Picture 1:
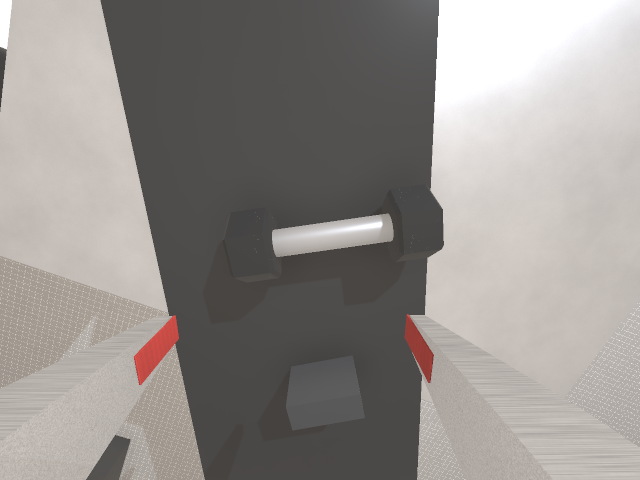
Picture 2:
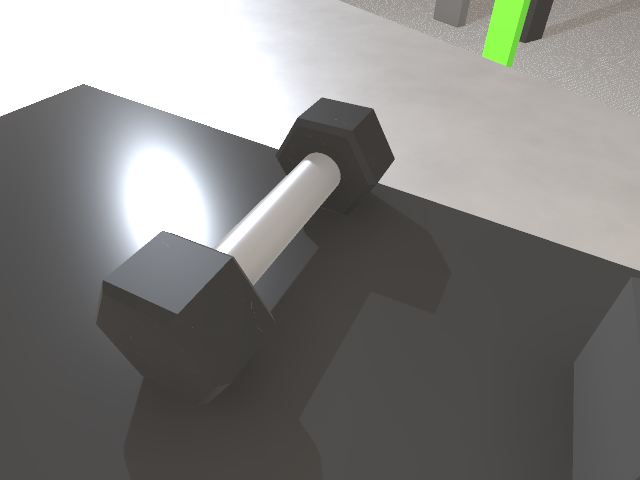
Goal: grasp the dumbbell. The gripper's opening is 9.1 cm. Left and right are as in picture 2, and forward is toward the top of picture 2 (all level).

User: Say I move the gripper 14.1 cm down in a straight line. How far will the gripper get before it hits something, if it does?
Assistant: About 10.4 cm
